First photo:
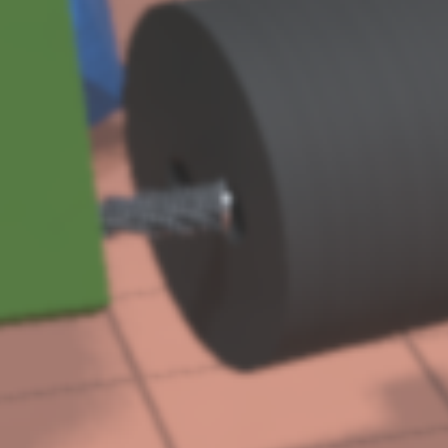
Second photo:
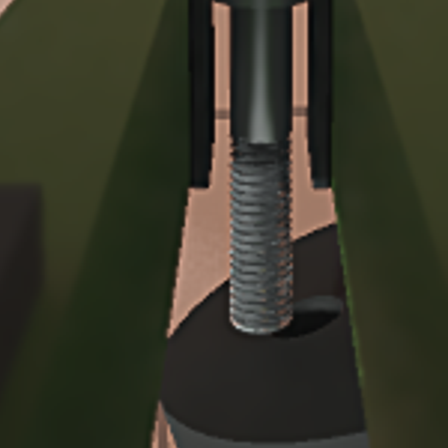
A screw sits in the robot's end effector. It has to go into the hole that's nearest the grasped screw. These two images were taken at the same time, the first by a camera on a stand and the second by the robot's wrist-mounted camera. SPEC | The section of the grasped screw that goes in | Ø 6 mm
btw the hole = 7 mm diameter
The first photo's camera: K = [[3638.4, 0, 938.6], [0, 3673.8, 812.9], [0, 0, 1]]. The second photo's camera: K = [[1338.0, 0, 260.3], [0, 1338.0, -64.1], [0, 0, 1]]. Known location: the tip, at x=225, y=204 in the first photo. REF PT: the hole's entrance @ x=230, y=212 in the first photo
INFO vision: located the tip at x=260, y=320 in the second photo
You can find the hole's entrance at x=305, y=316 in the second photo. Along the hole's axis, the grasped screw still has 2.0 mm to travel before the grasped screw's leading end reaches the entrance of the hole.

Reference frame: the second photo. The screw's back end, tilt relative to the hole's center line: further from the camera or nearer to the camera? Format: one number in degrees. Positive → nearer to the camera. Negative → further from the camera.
3
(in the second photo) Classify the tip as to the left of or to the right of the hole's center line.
left
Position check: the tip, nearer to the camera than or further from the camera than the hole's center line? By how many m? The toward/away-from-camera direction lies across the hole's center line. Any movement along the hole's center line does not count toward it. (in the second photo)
0.0017 m nearer
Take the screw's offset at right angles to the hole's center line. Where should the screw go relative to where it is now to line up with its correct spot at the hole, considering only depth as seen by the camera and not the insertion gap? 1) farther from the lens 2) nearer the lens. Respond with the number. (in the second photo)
1
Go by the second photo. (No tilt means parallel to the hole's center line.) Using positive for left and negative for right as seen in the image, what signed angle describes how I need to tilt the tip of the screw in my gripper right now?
-19°
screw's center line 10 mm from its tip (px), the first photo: x=141, y=214
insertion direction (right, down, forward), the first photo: [0.81, -0.29, 0.50]
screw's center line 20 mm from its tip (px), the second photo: x=260, y=117
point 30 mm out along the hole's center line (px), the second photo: x=202, y=29
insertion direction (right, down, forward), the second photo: [0.33, 0.93, 0.15]
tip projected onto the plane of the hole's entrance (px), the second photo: x=267, y=339
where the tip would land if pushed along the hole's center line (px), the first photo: x=241, y=201
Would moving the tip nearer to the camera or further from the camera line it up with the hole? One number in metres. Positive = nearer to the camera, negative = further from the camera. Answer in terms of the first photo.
-0.0043
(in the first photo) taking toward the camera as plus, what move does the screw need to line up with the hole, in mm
-4.3 mm
